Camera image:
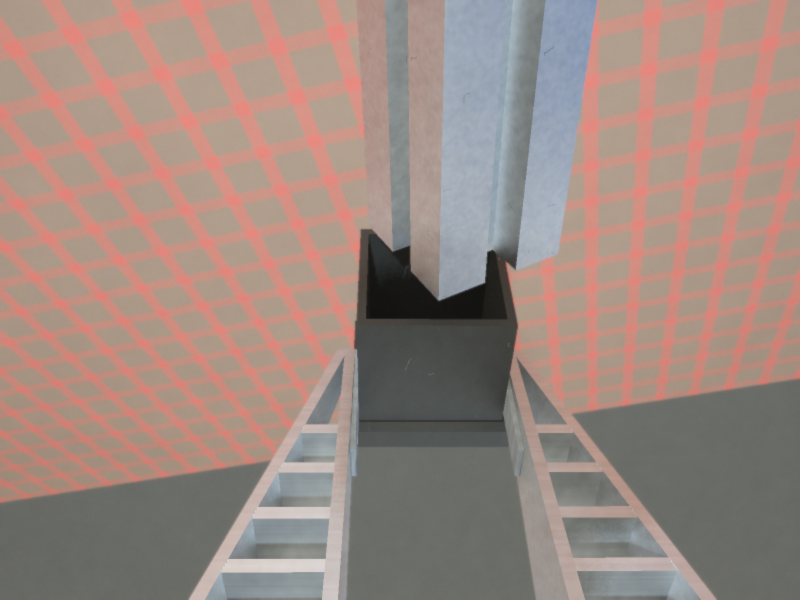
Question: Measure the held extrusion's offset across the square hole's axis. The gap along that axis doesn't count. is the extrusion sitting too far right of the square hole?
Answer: yes

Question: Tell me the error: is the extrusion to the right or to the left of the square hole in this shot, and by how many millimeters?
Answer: To the right, 4 millimeters

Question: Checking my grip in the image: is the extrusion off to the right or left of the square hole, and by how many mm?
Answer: Right, 4 mm

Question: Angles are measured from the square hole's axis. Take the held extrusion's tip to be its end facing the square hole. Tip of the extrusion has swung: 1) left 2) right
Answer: 2

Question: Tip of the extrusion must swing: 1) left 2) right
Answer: 1

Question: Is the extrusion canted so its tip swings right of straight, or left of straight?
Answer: Right

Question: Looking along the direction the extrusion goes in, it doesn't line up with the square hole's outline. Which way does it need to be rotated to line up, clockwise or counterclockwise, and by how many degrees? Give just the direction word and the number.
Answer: clockwise 29

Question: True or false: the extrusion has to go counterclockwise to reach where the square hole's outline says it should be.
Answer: False.

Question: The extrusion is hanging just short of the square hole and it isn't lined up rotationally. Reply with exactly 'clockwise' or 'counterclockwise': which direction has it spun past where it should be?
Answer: counterclockwise
